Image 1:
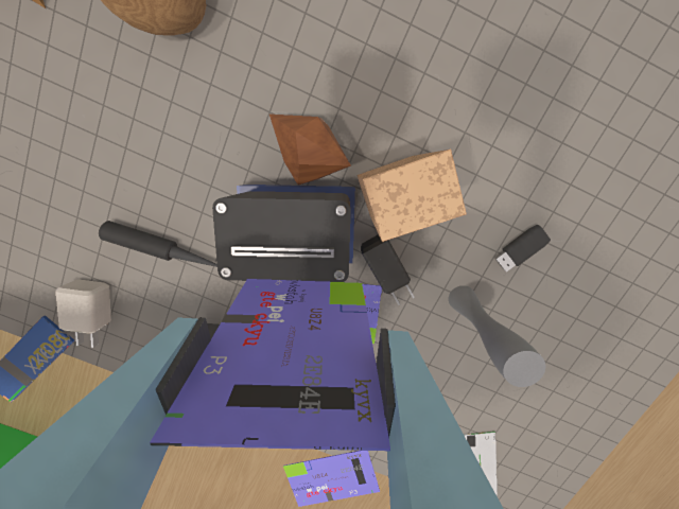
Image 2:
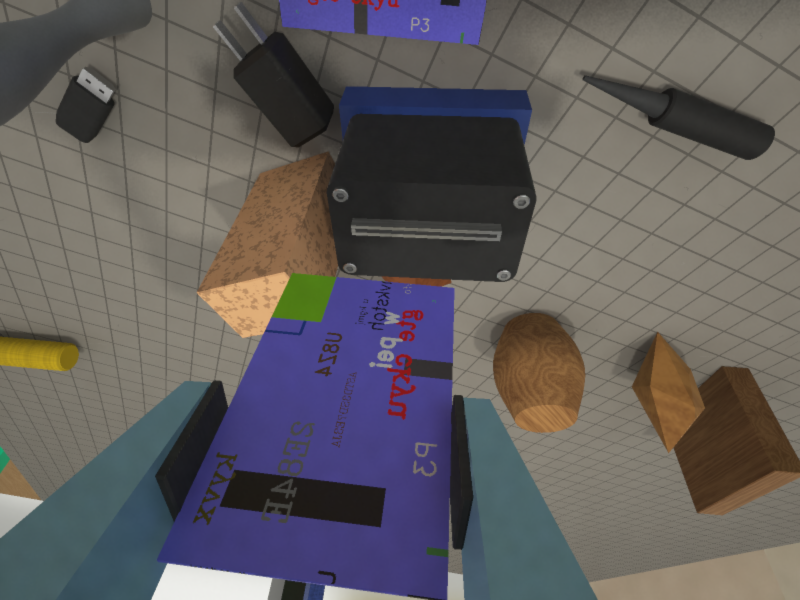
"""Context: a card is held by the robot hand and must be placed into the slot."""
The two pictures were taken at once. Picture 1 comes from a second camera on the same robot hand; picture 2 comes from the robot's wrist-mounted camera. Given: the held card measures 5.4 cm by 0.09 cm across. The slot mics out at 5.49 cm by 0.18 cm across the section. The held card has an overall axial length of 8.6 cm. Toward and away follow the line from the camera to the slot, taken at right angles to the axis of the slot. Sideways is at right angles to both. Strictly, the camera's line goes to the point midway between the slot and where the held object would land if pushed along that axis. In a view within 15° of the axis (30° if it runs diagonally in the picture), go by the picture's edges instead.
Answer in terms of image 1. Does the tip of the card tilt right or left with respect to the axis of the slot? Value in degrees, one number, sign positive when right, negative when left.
-5
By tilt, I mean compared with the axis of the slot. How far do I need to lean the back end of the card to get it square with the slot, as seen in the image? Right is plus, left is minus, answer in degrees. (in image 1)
-5°
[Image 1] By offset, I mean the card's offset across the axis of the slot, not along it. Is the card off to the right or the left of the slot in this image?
The right
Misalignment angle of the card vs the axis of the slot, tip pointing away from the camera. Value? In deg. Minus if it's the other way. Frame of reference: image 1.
-4
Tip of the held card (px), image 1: (304, 281)
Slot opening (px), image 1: (282, 252)
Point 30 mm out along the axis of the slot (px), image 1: (270, 268)
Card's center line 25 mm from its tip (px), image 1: (299, 308)
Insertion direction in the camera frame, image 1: [0.02, -0.26, 0.97]
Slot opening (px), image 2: (425, 233)
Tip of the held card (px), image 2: (372, 280)
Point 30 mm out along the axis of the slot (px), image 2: (422, 289)
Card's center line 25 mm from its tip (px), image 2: (358, 336)
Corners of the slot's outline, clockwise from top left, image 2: (356, 228), (495, 234), (495, 238), (356, 232)
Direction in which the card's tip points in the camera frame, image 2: [0.11, -0.66, 0.74]
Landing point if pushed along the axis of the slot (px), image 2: (382, 220)
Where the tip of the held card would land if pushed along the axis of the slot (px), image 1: (312, 262)
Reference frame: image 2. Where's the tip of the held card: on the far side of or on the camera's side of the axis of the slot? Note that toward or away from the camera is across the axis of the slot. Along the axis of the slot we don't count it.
Camera's side
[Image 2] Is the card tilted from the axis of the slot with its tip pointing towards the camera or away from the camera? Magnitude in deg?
6° away
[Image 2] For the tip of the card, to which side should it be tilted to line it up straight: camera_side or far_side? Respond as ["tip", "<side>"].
["tip", "camera_side"]
